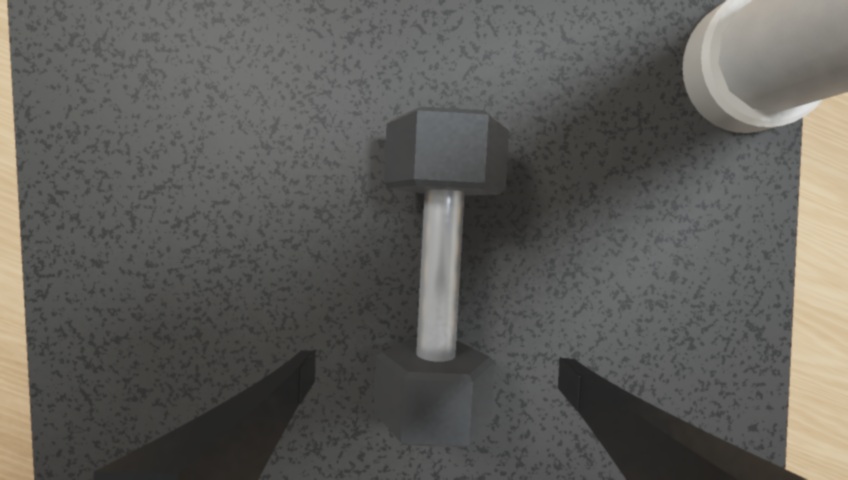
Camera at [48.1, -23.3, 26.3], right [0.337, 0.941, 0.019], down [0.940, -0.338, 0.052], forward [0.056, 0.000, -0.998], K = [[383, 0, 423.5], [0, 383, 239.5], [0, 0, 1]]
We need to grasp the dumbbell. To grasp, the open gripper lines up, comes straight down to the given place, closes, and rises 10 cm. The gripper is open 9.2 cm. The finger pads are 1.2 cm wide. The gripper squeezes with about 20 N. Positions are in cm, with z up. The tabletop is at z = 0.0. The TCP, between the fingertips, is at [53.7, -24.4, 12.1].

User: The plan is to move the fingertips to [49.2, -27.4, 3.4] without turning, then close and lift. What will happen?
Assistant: A finger hits the dumbbell on the way in.

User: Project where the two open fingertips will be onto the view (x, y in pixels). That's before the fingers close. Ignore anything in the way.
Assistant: [280, 257] and [434, 263]

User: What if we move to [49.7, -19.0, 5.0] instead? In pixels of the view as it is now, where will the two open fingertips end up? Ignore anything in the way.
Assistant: [415, 216] and [579, 222]

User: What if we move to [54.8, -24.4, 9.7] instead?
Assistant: [338, 366] and [545, 373]
